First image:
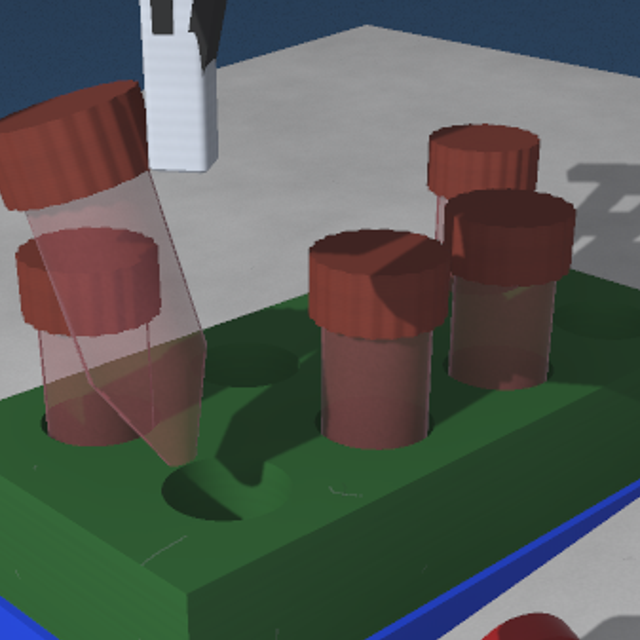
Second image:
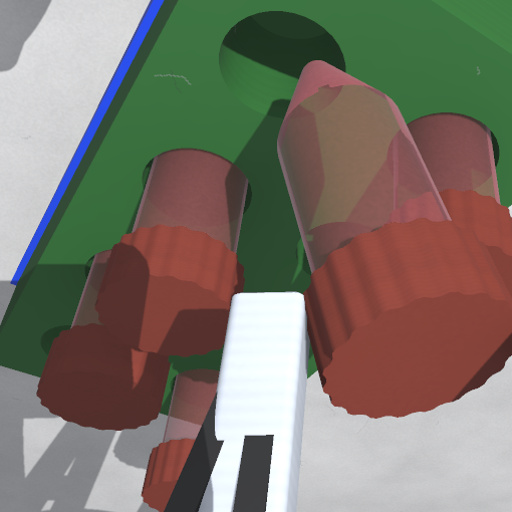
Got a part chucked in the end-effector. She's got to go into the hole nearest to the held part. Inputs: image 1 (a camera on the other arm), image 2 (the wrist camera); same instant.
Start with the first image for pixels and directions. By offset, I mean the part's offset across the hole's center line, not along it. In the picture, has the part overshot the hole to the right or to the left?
It has overshot to the left.

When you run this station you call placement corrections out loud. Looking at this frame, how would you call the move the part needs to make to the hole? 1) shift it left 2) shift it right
2

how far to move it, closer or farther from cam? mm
farther, 1.9 mm

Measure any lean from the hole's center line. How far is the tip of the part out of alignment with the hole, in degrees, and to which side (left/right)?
15 degrees, right

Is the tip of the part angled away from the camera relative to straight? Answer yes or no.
no

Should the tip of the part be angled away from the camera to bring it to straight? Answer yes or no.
yes
